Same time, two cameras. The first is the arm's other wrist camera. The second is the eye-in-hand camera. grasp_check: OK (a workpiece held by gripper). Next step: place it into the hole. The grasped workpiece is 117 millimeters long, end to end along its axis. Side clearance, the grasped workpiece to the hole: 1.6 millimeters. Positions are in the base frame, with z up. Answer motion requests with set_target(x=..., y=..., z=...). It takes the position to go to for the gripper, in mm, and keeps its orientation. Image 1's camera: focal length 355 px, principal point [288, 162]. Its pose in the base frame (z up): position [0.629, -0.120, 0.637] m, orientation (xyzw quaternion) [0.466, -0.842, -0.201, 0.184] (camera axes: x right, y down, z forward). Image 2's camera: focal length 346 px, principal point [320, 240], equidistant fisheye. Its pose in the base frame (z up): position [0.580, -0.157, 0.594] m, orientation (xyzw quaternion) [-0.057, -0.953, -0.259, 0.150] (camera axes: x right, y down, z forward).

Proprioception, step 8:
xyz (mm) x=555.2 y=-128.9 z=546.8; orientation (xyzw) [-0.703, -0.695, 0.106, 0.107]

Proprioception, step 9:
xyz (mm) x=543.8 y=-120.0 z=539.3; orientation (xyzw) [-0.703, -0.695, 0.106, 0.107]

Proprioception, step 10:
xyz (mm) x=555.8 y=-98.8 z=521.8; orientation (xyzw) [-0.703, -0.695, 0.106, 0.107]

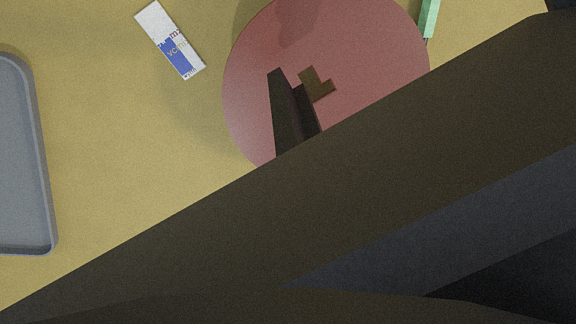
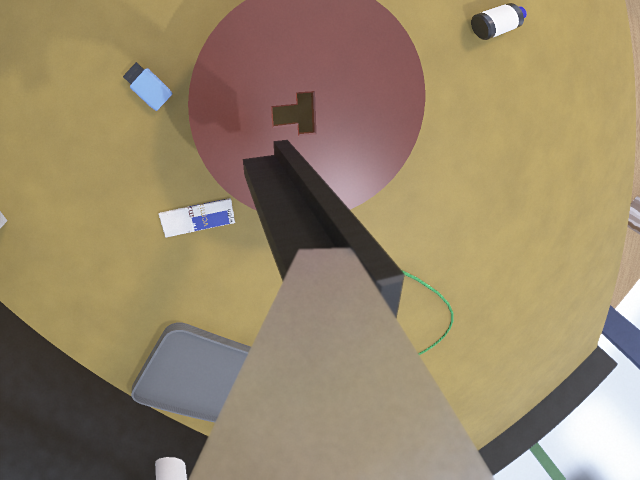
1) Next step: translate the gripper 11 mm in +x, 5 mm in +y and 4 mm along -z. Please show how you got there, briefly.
Now at x=555.8 y=-98.8 z=521.8
Move by x=11.0 y=5.0 z=-4.0
x: 555.8 + 11.0 = 566.8
y: -98.8 + 5.0 = -93.8
z: 521.8 - 4.0 = 517.8
Final answer: set_target(x=566.8, y=-93.8, z=517.8)
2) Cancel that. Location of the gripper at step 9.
x=543.8 y=-120.0 z=539.3
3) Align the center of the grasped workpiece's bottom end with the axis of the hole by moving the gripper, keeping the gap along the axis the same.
set_target(x=528.7, y=-115.0, z=521.8)
